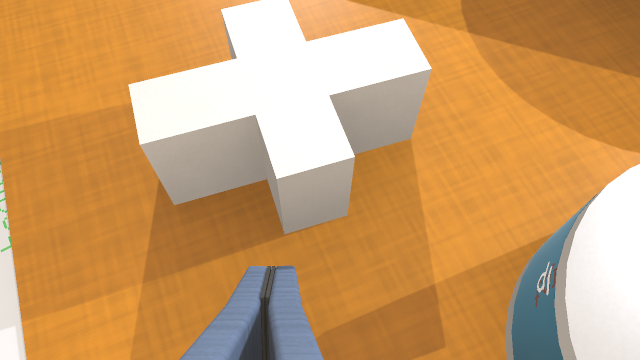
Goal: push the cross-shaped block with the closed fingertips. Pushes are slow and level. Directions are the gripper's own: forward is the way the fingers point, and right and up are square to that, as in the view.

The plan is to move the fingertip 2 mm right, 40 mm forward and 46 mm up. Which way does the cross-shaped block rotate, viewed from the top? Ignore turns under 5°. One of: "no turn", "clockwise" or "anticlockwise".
no turn

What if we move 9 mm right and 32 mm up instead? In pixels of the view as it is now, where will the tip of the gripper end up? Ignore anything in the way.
(310, 177)

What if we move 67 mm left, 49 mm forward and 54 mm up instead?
(62, 73)
